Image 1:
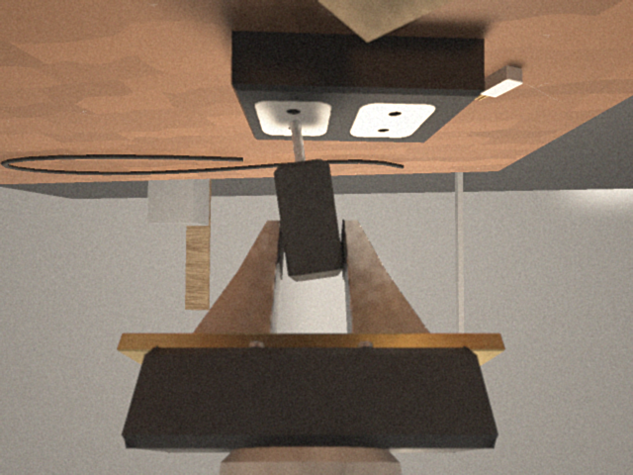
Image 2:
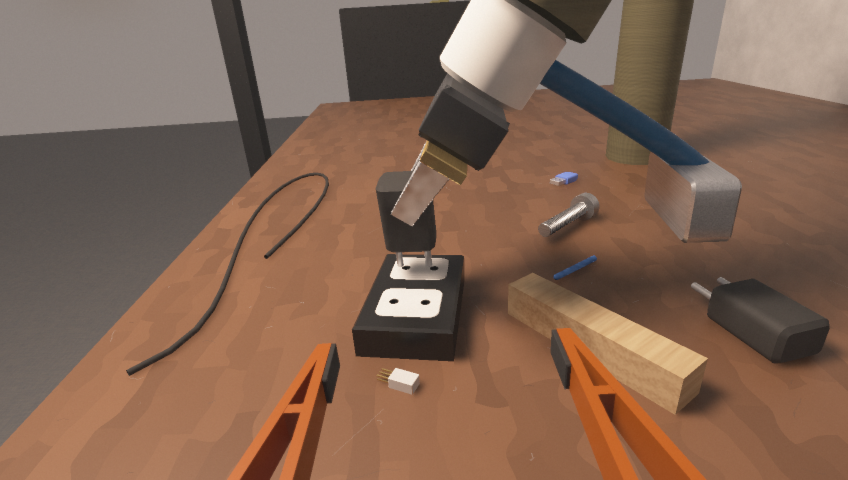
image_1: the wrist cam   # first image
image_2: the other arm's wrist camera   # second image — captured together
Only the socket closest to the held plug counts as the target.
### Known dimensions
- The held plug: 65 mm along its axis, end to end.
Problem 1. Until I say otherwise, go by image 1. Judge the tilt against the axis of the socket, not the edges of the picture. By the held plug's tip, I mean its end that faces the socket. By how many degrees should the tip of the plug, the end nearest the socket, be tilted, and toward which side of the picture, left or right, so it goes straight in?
8.3° to the right
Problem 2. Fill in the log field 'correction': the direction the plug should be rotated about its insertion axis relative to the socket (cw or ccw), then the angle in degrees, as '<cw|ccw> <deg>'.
cw 2.5
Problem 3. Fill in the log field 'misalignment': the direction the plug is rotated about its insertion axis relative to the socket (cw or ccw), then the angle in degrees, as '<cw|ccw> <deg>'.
ccw 2.5
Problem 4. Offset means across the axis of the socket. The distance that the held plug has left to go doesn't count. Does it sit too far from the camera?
Yes.
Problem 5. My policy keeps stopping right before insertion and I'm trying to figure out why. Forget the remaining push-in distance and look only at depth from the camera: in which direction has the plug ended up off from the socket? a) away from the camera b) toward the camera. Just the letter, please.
a
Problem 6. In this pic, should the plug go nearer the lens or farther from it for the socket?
Nearer
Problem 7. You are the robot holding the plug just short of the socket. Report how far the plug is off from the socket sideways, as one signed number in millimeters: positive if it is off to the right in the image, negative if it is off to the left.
+1.0 mm
